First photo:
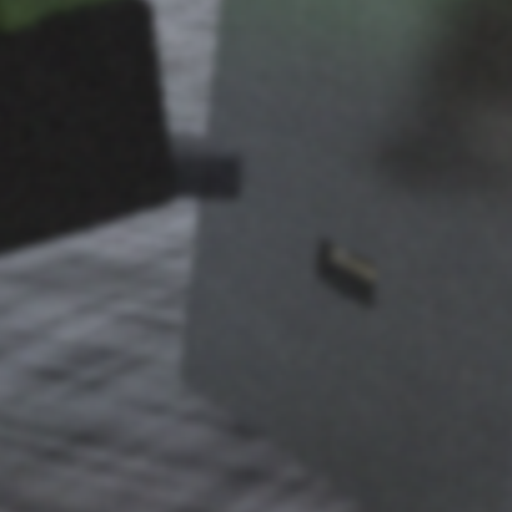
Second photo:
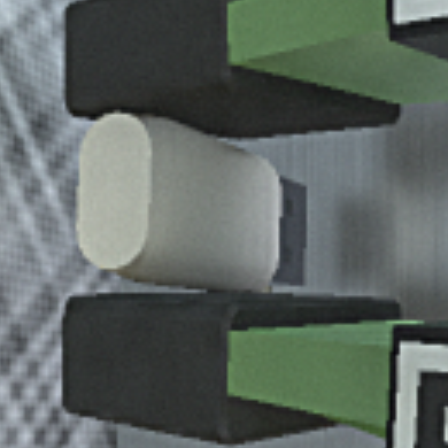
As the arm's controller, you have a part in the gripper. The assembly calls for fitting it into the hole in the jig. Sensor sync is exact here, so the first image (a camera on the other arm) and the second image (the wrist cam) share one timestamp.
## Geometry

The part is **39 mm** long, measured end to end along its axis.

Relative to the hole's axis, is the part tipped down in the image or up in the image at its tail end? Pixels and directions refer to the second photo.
Up
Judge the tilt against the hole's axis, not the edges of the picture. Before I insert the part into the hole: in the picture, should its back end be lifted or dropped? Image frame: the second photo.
Dropped
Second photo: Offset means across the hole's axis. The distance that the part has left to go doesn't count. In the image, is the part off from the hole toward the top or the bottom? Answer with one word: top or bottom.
top
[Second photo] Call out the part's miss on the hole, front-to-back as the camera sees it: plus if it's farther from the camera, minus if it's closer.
-9.6 mm
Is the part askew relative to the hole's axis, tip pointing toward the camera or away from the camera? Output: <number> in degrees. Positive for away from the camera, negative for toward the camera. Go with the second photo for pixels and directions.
0
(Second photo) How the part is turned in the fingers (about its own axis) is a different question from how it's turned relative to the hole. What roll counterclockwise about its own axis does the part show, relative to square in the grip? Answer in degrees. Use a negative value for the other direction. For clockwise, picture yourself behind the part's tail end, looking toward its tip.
0
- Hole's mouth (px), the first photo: (345, 273)
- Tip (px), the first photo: (221, 165)
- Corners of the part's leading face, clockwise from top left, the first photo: (202, 132), (245, 156), (241, 199), (197, 174)
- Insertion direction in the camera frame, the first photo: [0.84, 0.09, 0.54]
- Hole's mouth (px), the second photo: (256, 309)
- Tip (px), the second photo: (289, 236)
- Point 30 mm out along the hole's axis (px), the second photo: (139, 319)
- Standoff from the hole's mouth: 11.0 mm
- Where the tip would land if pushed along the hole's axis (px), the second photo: (322, 238)
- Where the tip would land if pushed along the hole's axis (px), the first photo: (311, 164)
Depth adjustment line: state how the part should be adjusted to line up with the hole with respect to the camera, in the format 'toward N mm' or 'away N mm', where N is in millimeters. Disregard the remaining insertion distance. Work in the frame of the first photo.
toward 6.8 mm
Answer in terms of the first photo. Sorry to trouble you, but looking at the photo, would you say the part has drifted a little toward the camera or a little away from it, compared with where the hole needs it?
away
